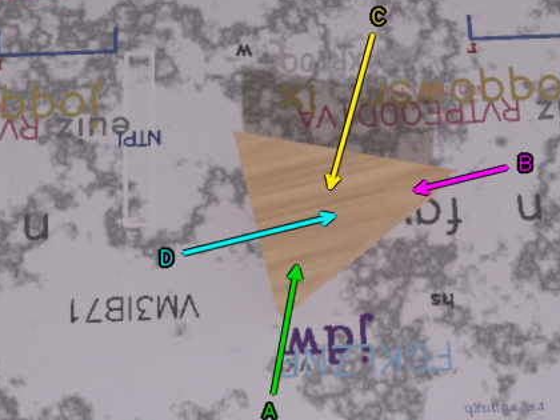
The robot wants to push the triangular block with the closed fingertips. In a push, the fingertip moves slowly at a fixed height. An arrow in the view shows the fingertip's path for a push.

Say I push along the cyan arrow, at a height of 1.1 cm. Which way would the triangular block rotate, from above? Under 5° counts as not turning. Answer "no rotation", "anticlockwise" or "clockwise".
no rotation

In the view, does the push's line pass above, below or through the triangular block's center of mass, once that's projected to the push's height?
Through it

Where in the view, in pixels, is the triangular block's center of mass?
(321, 215)

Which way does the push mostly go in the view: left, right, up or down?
right

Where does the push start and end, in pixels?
From (184, 253) to (332, 216)
